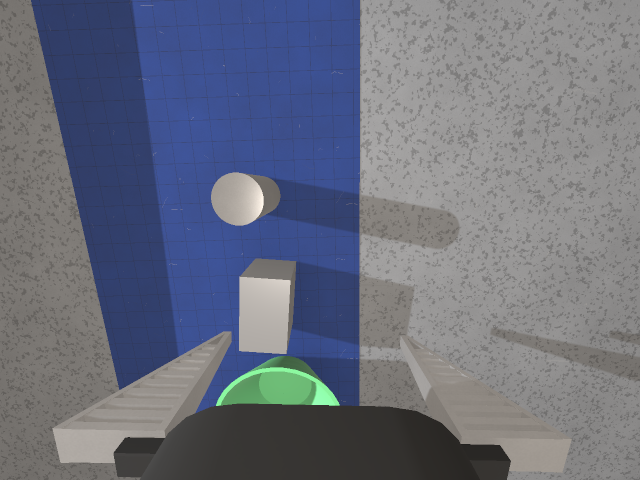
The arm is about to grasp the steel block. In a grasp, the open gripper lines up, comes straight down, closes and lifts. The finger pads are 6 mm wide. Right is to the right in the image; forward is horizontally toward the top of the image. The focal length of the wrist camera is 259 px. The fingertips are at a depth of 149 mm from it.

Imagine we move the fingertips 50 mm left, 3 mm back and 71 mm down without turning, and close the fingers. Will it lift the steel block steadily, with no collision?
Yes

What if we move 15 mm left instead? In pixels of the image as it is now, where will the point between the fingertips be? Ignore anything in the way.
(290, 338)

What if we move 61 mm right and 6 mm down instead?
(418, 332)

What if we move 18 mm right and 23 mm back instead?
(346, 372)

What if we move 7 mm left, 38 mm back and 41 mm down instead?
(308, 351)
